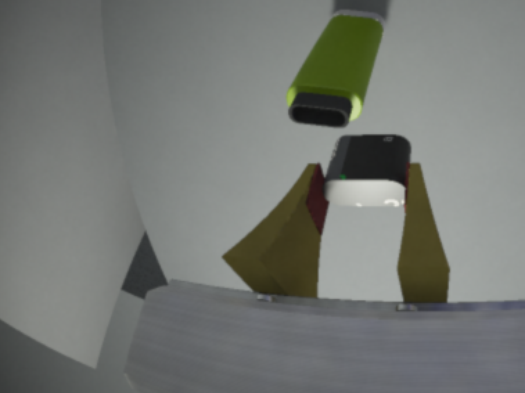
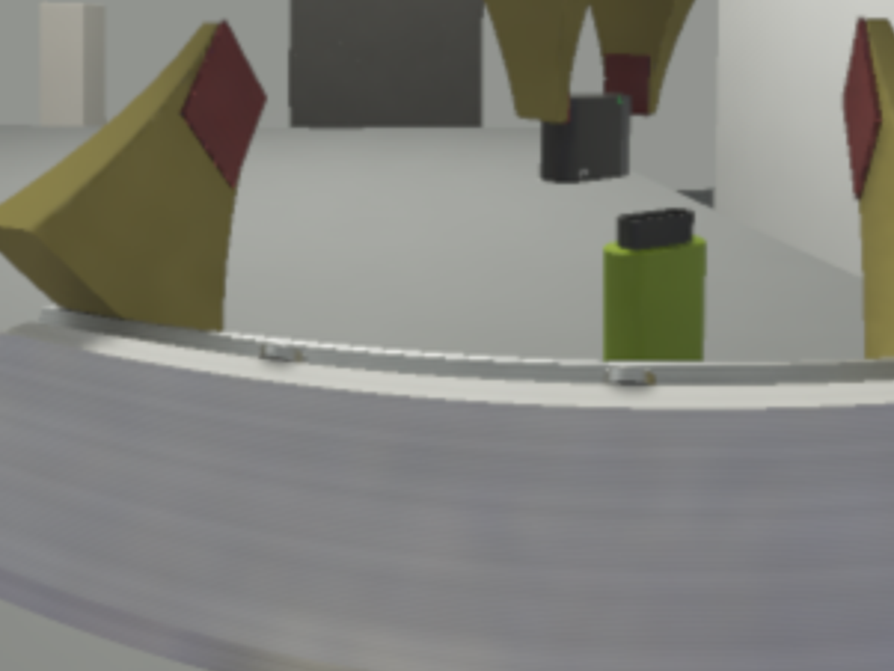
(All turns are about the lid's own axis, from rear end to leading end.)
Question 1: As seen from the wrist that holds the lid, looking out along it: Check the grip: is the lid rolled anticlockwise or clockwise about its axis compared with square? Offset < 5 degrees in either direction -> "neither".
neither
